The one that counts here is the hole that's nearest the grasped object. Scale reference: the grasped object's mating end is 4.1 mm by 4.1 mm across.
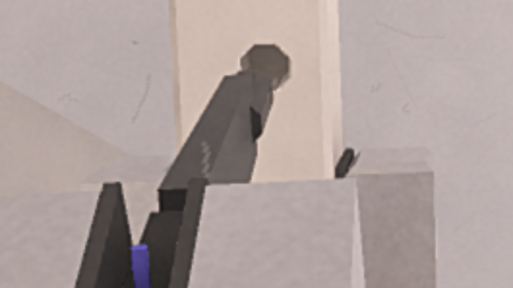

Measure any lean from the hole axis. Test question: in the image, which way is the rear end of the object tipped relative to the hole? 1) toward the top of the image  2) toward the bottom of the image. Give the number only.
2
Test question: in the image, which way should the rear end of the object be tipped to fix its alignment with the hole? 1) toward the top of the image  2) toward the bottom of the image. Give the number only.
1
